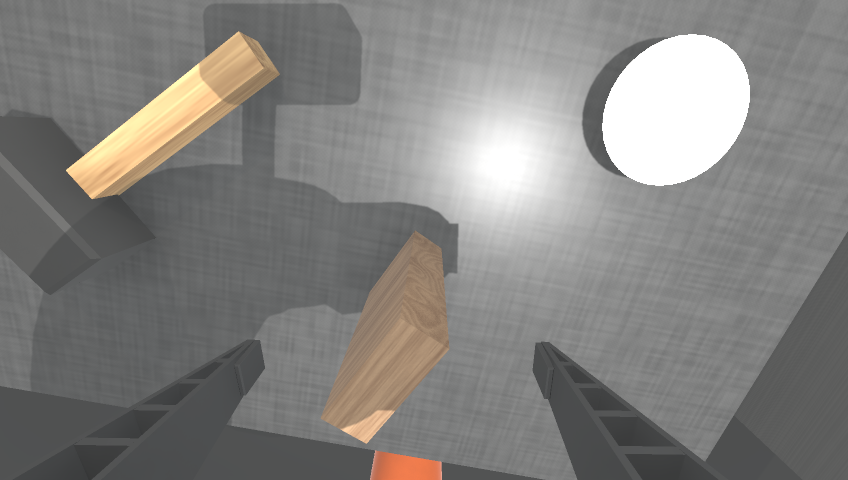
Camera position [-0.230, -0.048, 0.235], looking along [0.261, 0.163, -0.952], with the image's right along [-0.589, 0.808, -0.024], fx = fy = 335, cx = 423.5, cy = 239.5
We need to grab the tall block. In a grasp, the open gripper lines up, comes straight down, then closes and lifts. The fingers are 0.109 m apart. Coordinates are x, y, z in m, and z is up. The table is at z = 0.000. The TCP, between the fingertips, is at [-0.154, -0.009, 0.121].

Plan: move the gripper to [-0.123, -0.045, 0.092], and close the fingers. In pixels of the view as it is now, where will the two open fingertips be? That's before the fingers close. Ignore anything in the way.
[199, 320] and [419, 322]

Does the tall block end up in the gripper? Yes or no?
No

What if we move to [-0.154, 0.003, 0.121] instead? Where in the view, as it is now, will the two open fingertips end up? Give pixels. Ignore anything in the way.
[289, 368] and [556, 371]

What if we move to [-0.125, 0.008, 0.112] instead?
[276, 401] and [514, 404]

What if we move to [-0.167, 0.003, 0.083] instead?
[332, 300] and [547, 301]

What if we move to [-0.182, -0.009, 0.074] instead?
[331, 260] and [544, 260]
